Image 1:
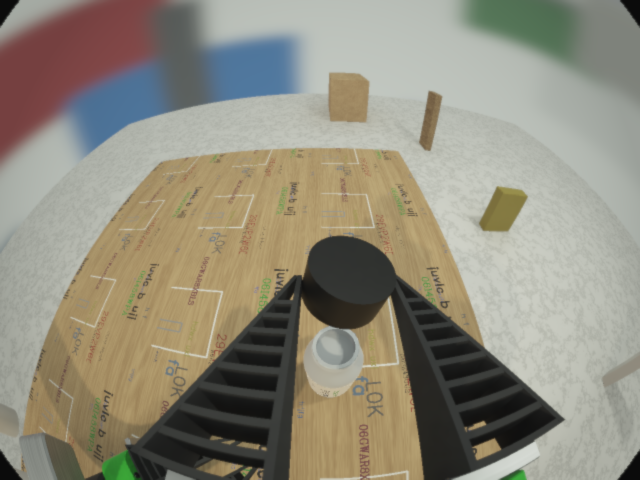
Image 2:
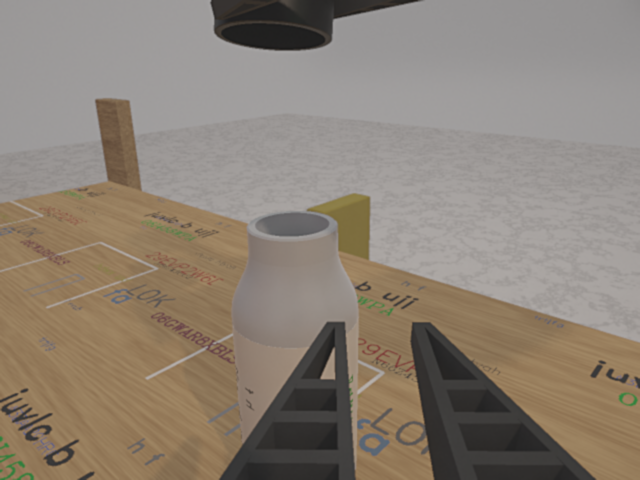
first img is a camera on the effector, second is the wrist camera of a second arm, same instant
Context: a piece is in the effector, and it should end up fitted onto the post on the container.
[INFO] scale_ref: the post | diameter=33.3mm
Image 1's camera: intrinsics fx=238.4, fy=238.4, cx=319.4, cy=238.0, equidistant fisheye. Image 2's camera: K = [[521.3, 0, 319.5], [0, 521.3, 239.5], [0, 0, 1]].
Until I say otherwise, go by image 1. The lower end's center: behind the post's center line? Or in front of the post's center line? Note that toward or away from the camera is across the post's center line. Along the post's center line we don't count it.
behind
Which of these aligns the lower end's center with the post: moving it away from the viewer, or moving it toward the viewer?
toward
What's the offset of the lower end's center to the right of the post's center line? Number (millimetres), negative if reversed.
-1.3
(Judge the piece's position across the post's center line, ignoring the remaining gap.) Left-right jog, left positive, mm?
-1.3 mm
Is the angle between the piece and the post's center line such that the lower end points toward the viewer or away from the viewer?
toward
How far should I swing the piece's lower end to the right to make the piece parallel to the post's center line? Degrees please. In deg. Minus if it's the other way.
11
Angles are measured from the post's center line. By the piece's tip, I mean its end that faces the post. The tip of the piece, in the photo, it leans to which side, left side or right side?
left
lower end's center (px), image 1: (341, 293)
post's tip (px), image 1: (335, 346)
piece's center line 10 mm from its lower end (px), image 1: (347, 280)
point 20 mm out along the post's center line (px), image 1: (337, 336)
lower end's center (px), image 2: (273, 37)
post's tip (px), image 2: (292, 223)
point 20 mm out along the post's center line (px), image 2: (290, 170)
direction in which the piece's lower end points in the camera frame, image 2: [-0.04, 0.99, 0.13]
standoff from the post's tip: 63.6 mm
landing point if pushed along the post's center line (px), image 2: (281, 221)
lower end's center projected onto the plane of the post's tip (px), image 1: (335, 339)
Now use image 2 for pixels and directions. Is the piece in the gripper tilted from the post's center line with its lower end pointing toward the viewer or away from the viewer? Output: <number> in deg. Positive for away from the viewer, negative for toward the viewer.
-13
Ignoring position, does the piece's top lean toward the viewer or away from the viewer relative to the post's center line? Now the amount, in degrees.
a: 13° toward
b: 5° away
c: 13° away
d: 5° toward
c
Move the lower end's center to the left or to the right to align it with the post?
right
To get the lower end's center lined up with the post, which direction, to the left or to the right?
right
